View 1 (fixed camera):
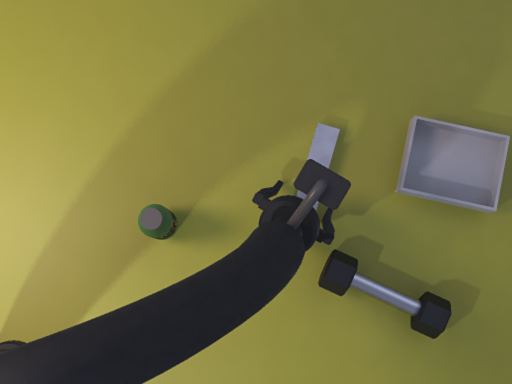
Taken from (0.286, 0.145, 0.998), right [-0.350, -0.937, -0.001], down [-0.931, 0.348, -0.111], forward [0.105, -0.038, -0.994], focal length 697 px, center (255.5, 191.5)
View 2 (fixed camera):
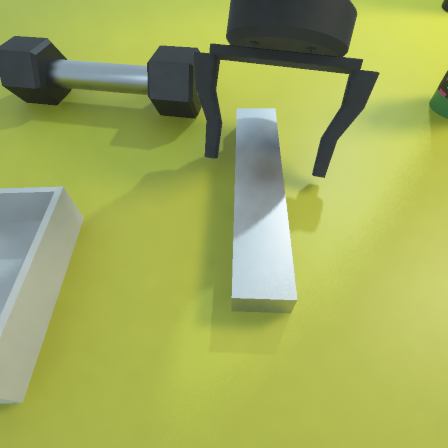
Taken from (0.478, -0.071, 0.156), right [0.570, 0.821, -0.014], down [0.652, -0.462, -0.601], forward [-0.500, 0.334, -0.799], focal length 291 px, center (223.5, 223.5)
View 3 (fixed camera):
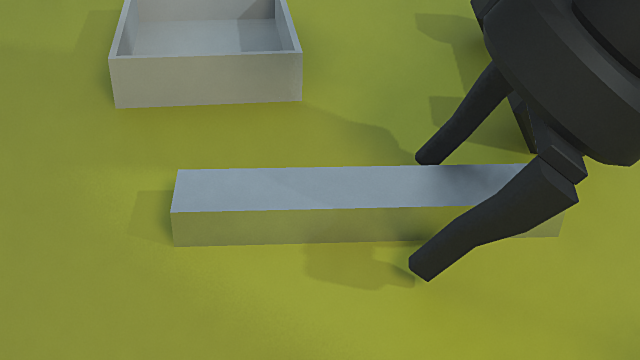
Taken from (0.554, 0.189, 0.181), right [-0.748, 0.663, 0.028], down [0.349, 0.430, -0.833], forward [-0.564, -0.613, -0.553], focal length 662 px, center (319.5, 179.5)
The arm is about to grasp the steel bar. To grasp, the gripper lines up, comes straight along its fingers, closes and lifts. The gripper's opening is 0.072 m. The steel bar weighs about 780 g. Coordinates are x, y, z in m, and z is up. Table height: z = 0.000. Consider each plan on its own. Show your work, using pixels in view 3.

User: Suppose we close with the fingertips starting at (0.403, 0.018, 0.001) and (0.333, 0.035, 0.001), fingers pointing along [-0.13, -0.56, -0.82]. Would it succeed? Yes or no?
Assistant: Open fingertips: (306, 233) and (439, 192)
Their height above the table: 0.001 m
Way in: a finger hits the steel bar at (480, 179).
Answer: No

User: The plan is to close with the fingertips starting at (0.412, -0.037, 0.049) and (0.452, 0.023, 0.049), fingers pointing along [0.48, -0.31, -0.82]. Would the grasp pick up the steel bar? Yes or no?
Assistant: Open fingertips: (210, 95) and (213, 187)
Their height above the table: 0.049 m
Way in: clear.
Between the pads: nothing. They close 0.033 m short of it.
Answer: No

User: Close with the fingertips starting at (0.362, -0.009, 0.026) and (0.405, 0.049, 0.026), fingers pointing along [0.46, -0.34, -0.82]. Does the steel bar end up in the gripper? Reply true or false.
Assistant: Open fingertips: (335, 131) and (356, 223)
Their height above the table: 0.026 m
Way in: clear.
Between the pads: nothing. They close 0.005 m short of it.
Answer: false

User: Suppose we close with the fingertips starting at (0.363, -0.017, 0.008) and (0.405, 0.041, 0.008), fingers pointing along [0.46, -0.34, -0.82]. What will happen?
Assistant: Open fingertips: (321, 156) and (338, 249)
Their height above the table: 0.008 m
Way in: clear.
The fingers overlap it by 0.017 m from their tips.
Width at the pads: 0.032 m
Once gripped, the pads press on it head-on.
Weight: about 780 g
Center of mass: (367, 203)
The pads can hold that.
Answer: It's held firmly, and lifts cleanly.
